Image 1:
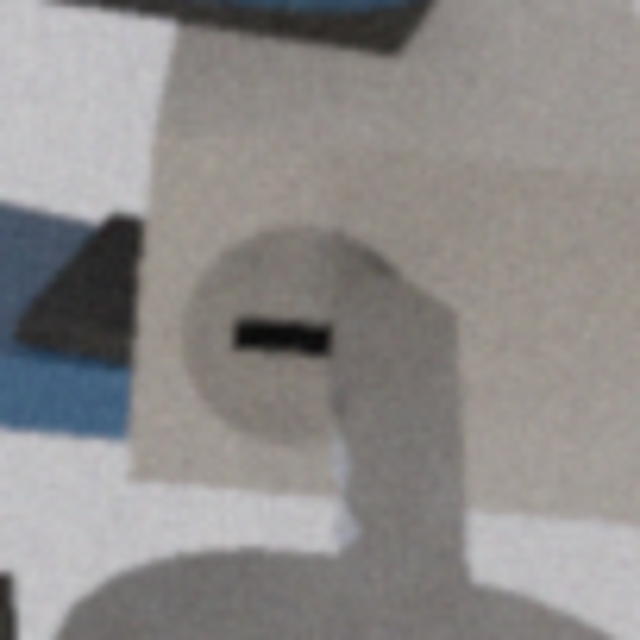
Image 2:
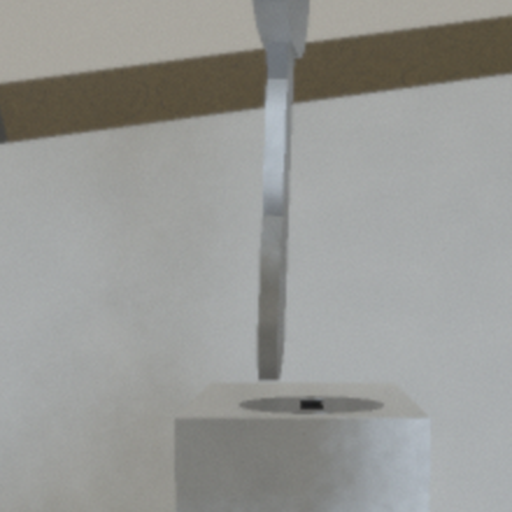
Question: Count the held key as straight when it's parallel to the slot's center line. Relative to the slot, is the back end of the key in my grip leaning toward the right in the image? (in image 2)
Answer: Yes
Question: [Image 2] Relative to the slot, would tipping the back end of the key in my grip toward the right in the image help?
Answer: No
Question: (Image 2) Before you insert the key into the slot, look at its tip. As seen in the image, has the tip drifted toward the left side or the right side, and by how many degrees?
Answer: The left side, 2 degrees
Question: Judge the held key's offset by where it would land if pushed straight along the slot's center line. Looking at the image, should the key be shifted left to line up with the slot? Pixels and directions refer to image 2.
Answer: No
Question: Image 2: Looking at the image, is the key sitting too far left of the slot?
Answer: Yes
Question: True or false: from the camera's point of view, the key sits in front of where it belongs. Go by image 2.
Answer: False
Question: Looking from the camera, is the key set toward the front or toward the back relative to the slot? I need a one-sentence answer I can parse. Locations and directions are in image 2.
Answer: It is set toward the back.
